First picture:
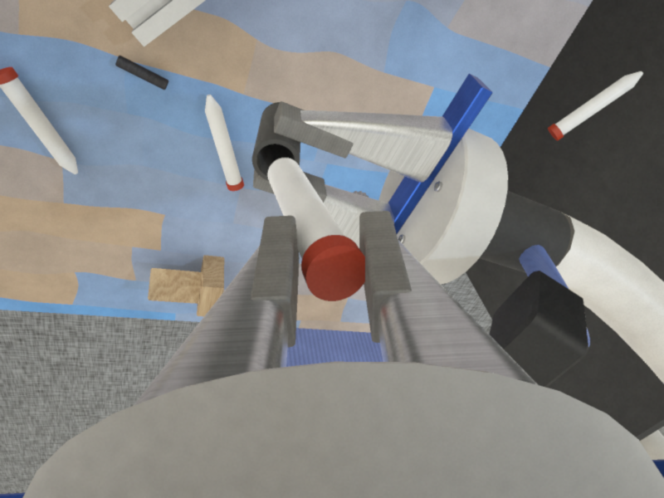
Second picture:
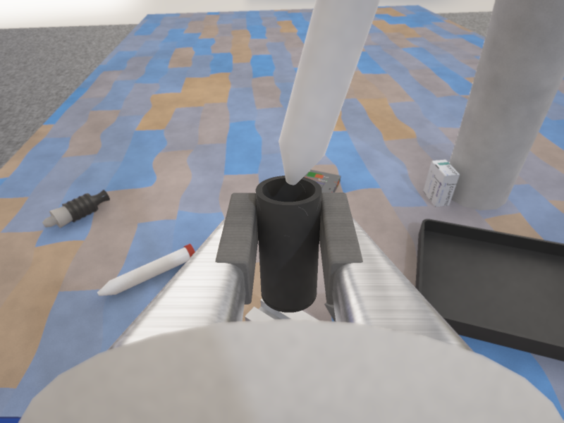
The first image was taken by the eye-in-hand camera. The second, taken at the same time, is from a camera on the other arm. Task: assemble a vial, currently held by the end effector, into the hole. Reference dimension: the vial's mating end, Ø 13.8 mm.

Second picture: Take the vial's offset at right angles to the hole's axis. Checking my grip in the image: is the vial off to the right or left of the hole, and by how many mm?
Right, 0.8 mm

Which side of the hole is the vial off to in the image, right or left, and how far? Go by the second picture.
Right, 0.8 mm

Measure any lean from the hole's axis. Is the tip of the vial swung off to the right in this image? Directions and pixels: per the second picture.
No.

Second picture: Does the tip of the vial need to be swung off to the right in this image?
Yes.

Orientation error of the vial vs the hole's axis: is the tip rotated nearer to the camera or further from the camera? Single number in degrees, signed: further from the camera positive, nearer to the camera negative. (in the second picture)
8

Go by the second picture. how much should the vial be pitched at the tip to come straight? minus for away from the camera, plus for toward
+8°

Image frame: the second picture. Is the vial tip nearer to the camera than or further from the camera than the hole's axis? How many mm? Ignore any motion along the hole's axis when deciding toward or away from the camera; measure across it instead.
nearer, 1.6 mm

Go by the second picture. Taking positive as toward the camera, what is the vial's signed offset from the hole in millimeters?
+1.6 mm
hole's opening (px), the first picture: (275, 161)
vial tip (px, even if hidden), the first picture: (279, 165)
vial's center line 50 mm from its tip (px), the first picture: (303, 210)
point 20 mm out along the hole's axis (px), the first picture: (272, 185)
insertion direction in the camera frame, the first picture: [-0.04, -0.63, 0.77]
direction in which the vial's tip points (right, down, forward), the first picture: [-0.27, -0.47, 0.84]
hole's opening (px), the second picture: (288, 189)
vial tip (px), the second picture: (291, 181)
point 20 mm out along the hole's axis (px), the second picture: (288, 127)
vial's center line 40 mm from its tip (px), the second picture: (332, 47)
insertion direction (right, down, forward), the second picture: [0.01, 0.86, 0.50]
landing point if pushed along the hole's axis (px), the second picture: (291, 191)
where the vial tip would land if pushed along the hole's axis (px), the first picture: (280, 161)
